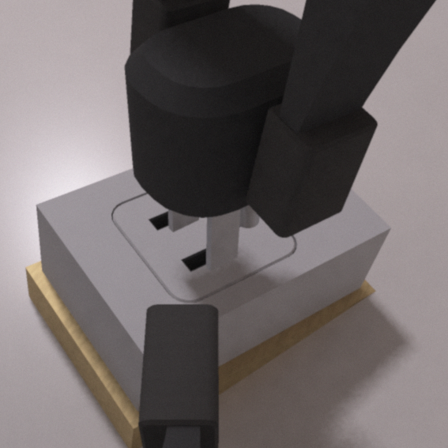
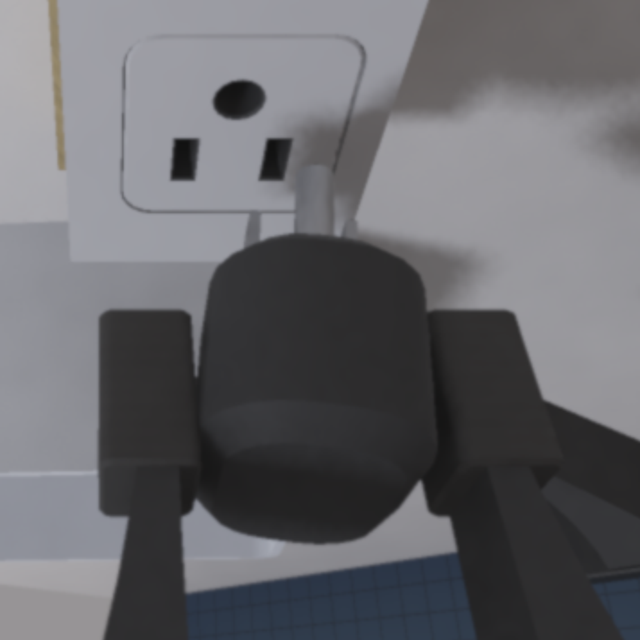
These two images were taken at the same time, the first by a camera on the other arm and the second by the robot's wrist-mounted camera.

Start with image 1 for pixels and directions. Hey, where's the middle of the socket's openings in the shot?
[205, 229]
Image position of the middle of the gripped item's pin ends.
[223, 233]
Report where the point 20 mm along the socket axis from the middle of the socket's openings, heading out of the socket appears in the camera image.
[218, 161]
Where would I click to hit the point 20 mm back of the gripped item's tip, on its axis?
[227, 152]
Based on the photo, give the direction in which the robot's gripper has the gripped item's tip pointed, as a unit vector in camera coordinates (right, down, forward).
[-0.02, 0.66, 0.75]
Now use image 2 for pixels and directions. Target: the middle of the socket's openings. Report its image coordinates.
[234, 133]
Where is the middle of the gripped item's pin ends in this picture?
[306, 203]
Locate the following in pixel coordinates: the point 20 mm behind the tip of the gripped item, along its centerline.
[304, 332]
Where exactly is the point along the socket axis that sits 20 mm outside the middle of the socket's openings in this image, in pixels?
[248, 247]
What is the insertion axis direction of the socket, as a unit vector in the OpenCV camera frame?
[0.00, -0.80, 0.60]
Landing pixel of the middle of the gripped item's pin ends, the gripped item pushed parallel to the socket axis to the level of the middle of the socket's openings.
[296, 151]
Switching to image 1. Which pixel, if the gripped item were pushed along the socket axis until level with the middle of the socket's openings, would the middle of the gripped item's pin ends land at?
[216, 263]
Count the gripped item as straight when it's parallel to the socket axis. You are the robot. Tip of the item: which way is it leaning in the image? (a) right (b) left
a
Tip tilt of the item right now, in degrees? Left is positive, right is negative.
-7°
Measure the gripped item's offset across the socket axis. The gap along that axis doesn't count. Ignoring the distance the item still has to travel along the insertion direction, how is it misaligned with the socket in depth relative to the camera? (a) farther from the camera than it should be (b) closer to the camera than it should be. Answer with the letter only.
b
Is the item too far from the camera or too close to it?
Too close to the camera, by 9 mm.
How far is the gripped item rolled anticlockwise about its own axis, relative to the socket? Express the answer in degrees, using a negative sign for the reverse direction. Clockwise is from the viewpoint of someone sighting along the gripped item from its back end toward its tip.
0
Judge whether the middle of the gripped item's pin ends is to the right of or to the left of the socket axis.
Right
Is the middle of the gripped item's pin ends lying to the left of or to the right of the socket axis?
Right
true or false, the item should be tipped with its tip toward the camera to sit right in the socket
false
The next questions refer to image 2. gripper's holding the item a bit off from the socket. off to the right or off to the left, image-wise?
to the right
